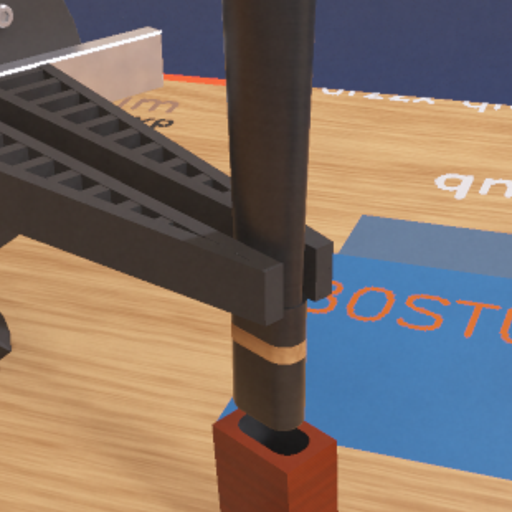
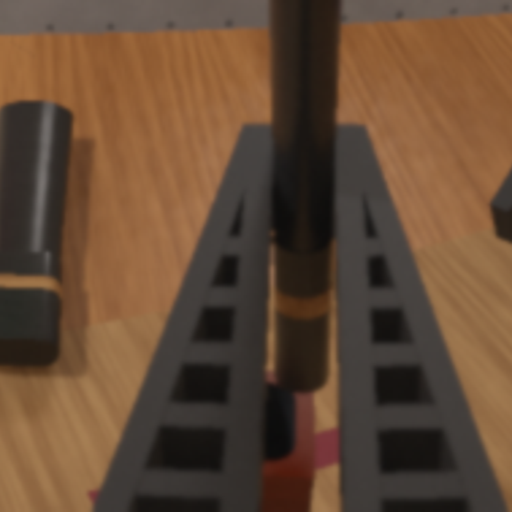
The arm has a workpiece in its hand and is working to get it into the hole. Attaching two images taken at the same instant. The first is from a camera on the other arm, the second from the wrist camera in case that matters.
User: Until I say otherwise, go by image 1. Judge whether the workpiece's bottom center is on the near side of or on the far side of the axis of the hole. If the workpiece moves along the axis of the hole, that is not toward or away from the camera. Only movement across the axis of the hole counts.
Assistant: near side
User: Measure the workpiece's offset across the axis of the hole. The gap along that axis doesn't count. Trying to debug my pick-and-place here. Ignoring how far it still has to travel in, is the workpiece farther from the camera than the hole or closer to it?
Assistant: Closer
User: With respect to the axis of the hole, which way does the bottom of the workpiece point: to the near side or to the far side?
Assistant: near side
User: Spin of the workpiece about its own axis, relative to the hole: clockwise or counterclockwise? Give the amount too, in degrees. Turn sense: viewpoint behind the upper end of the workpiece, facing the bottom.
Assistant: 0 deg
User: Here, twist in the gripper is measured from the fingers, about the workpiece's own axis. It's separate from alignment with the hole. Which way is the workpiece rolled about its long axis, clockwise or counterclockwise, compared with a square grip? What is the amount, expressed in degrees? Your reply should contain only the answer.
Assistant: 0 deg
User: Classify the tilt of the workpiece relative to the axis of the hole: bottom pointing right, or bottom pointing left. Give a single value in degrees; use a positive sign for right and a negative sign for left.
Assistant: -3
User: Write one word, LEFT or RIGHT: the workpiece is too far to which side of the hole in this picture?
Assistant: LEFT
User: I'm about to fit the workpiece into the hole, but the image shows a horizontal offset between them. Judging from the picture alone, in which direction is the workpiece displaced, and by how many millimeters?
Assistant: Left, 0.7 mm.
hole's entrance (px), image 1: [273, 432]
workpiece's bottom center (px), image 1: [268, 410]
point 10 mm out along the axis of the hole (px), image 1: [271, 389]
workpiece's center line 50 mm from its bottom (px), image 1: [267, 147]
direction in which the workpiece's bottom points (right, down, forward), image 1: [0.01, 0.84, 0.54]
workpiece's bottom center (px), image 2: [302, 357]
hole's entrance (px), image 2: [266, 420]
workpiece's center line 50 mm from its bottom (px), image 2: [304, 42]
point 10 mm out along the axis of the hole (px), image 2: [271, 370]
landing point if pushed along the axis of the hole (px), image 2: [297, 404]
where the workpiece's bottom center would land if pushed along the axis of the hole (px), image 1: [271, 450]
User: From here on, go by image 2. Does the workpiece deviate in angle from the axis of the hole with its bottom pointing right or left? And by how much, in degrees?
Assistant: right, 4 deg
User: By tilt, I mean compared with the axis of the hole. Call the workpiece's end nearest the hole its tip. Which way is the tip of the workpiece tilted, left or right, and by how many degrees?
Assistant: Right, 4 degrees
